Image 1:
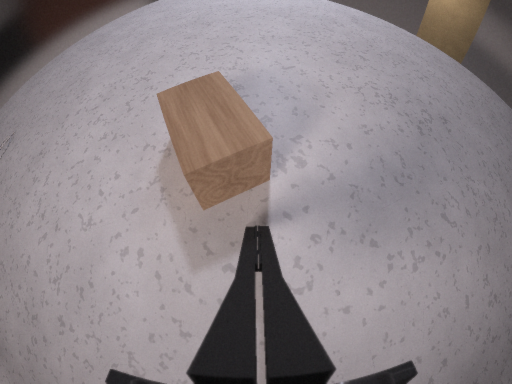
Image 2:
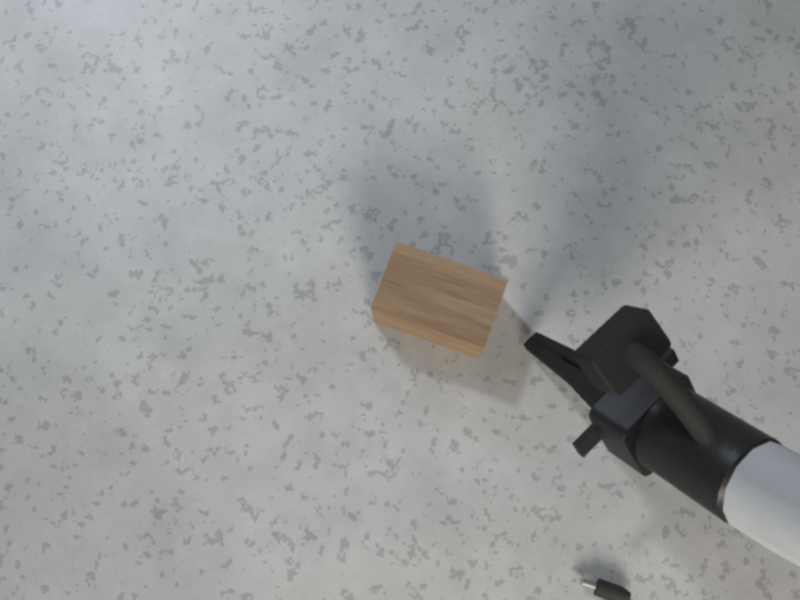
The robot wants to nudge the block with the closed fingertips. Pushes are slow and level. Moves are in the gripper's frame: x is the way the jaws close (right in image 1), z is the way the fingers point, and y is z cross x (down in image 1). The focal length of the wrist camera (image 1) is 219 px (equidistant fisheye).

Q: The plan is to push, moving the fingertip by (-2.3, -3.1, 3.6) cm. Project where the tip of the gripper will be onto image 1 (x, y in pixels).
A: (223, 166)

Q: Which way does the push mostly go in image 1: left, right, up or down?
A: up

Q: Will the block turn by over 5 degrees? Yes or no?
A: No

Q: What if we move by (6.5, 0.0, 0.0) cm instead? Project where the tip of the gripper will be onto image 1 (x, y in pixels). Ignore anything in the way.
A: (355, 224)

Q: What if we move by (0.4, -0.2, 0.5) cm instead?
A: (264, 222)
